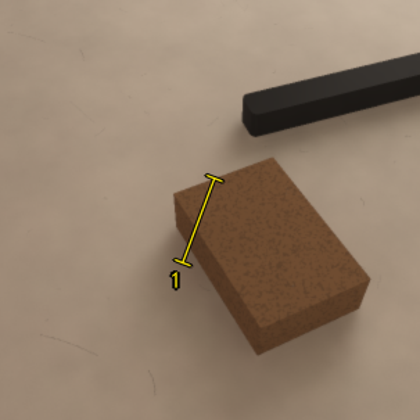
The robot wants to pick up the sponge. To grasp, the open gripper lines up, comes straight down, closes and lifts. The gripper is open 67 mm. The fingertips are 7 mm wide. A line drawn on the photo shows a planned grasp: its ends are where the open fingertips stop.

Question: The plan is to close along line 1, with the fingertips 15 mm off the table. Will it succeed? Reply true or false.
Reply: false
